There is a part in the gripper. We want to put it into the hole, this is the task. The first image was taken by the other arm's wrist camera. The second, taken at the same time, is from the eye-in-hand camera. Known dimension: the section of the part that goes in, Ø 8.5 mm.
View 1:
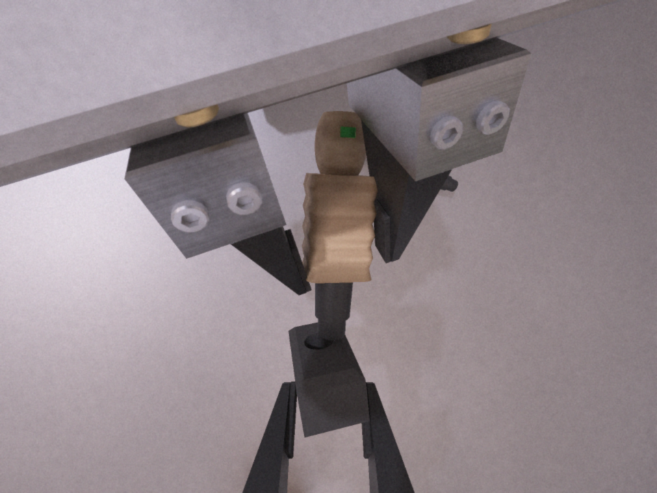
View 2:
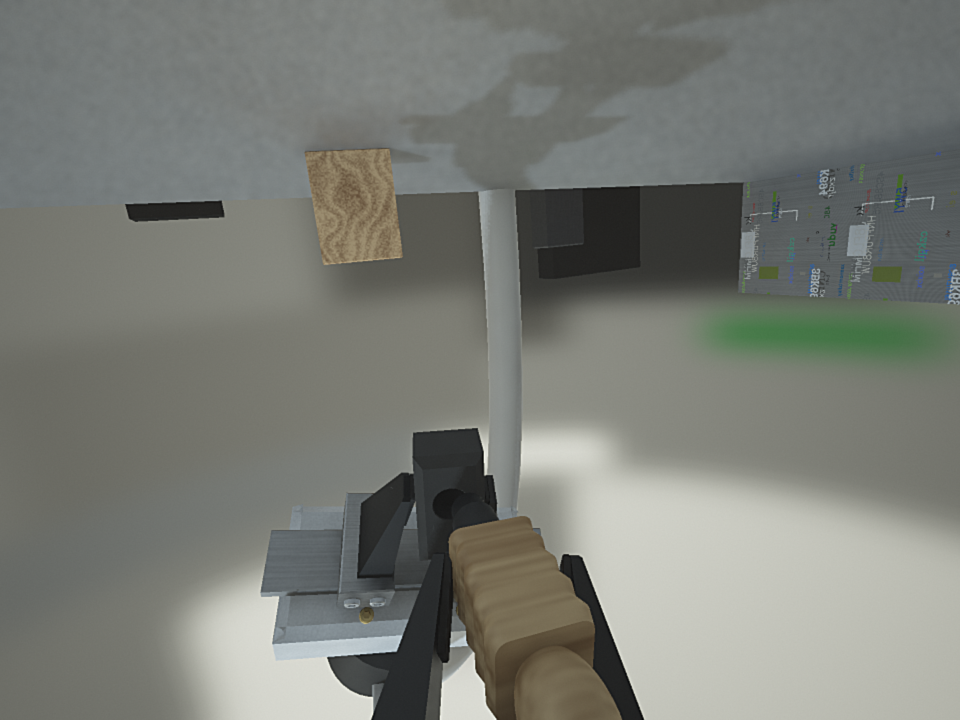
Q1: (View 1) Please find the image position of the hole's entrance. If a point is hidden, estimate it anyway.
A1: [319, 340]
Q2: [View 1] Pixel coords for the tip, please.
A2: [331, 333]
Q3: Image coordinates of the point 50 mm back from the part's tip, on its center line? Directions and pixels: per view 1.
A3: [339, 165]
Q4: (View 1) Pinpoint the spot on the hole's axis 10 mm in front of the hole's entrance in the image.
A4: [315, 311]
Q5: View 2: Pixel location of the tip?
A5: [467, 507]
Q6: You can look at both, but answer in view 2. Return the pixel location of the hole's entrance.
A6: [451, 504]
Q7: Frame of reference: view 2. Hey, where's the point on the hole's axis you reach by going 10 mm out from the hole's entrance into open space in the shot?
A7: [453, 530]
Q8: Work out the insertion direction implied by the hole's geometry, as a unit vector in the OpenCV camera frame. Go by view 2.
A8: [-0.12, -0.30, 0.95]
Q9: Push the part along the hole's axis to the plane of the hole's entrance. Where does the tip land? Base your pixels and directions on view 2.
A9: [466, 503]
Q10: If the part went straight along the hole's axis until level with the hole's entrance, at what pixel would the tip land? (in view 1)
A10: [331, 337]
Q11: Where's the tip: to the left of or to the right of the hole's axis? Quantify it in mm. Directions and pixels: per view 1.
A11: Right, 4 mm
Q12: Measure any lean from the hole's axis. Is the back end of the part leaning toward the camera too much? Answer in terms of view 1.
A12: No
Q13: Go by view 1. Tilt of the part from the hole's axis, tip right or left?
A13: Left
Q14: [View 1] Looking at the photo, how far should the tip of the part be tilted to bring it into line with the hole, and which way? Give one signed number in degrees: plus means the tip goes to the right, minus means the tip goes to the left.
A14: 9°
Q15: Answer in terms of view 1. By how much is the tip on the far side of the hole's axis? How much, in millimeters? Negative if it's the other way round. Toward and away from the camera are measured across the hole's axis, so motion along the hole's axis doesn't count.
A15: 0
